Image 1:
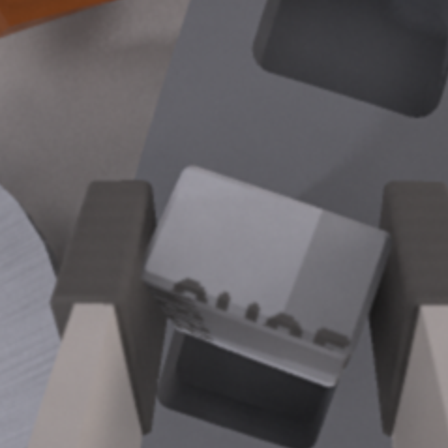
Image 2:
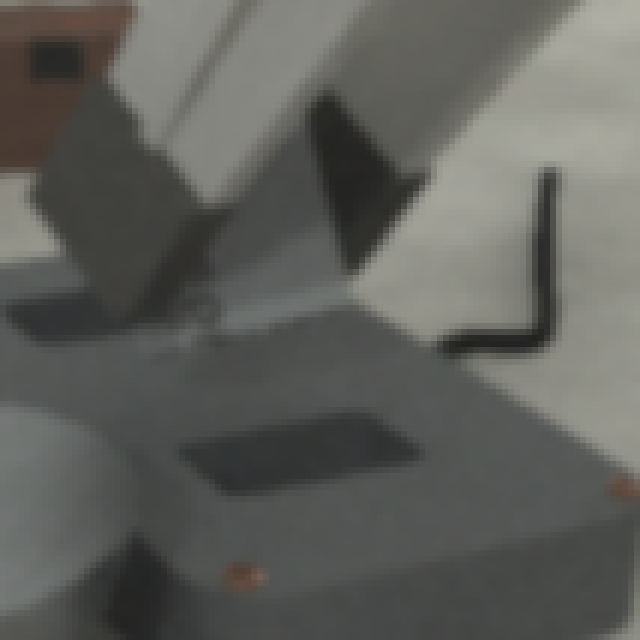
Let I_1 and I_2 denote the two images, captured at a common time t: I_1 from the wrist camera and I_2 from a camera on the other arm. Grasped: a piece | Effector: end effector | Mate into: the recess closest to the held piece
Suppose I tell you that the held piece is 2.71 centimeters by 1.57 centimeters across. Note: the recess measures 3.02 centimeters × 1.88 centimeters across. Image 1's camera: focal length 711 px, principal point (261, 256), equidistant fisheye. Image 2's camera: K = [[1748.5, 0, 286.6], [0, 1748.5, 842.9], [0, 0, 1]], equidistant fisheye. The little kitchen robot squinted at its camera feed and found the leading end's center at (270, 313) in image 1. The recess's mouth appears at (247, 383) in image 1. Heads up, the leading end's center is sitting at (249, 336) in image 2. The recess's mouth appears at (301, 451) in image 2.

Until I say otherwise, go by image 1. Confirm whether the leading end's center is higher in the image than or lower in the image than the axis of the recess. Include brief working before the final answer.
Leading end at (270, 313), recess at (247, 383)
Gap along the axis ≈ 11.2 mm
Pushed straight in, it lands at (275, 300)
Its miss has a component of 83.1 px up in the image
Scale that way ≈ 5.58 px/mm
Offset = 83.1 / 5.58 = 14.9 mm
Answer: Higher
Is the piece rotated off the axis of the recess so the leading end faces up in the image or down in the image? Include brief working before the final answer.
Leading end at (270, 313)
30 mm back along its center line: (265, 253)
If it were straight, that would be at (250, 362)
The difference has a component of 105.3 px up in the image
At about 8.52 px/mm, that's 105.3 / 8.52 = 12.4 mm
Its back end leans asin(12.4 / 30) = 24° that way, so its leading end points down in the image
Answer: Down
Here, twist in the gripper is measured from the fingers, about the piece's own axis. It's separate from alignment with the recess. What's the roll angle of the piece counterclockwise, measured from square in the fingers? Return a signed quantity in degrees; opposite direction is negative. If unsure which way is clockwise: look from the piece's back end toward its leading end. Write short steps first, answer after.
Across its leading end, its midline runs from (196, 286) to (346, 340)
Square in the fingers, that would run from (190, 313) to (350, 313)
So it's rolled about 21° clockwise
Answer: -21
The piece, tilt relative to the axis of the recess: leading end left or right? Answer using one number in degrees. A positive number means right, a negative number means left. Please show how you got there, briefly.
Leading end at (270, 313)
30 mm back along its center line: (265, 253)
If it were straight, that would be at (250, 362)
The difference has a component of 12.6 px right
At about 8.64 px/mm, that's 12.6 / 8.64 = 1.5 mm
Its back end leans asin(1.5 / 30) = 3° that way, so its leading end points left
Answer: -3
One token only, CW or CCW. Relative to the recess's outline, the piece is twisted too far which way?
CW
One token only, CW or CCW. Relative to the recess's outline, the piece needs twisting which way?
CCW
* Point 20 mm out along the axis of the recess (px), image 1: (233, 421)
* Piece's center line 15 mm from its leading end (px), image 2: (222, 233)
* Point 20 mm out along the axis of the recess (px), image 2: (304, 312)
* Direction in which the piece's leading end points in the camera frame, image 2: [0.25, 0.92, 0.30]
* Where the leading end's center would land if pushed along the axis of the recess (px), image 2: (249, 410)
